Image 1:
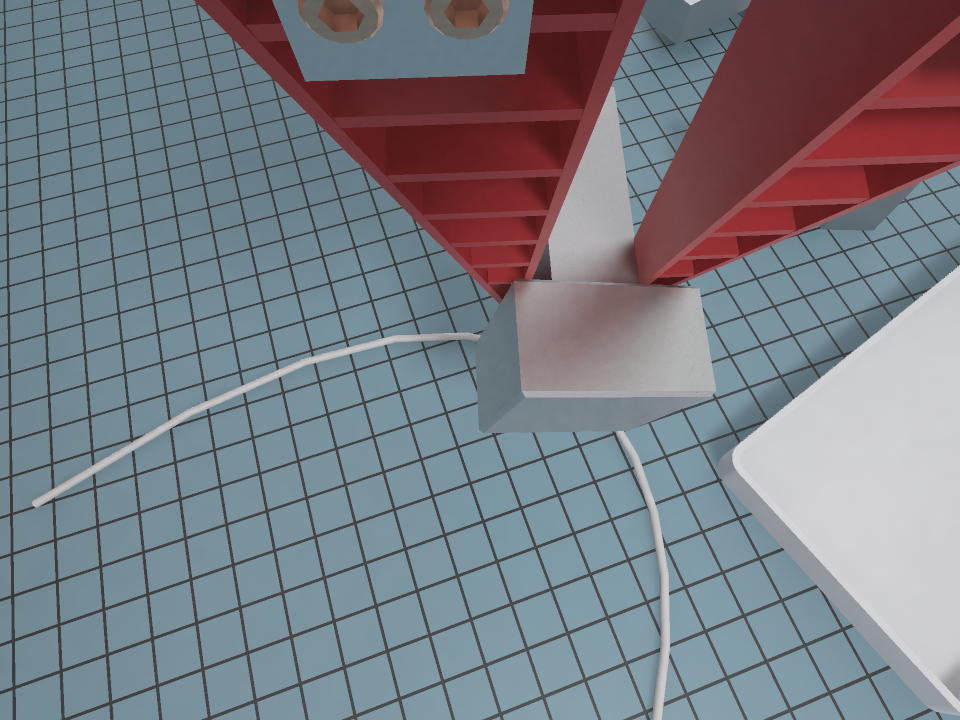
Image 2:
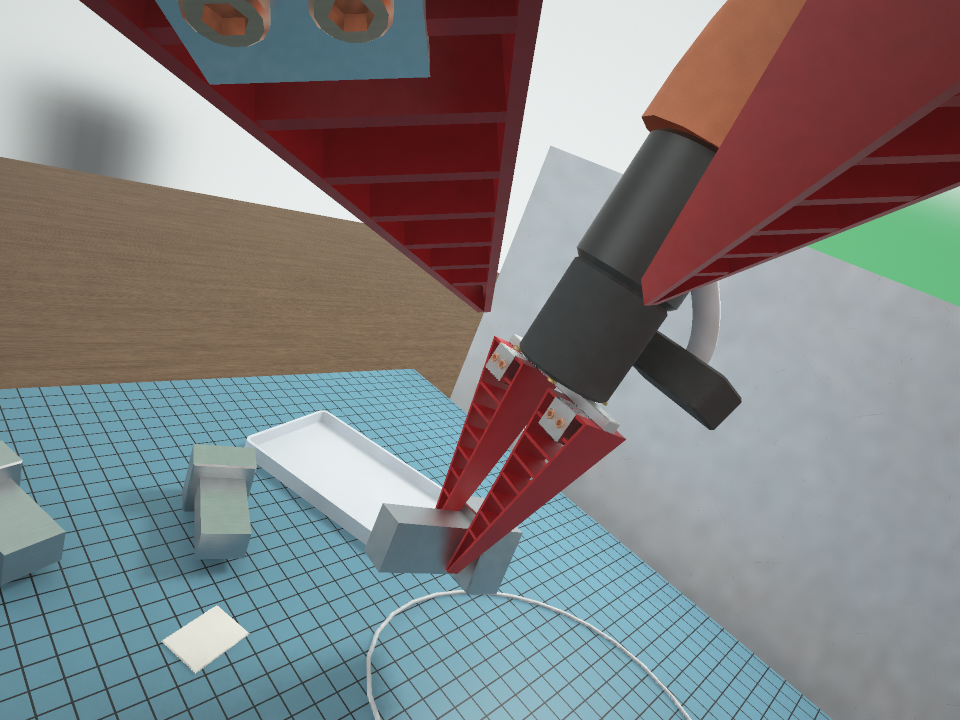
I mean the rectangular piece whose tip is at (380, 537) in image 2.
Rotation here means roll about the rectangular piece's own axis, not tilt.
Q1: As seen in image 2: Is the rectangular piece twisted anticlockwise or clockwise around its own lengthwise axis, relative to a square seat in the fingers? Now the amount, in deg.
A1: anticlockwise, 11 deg
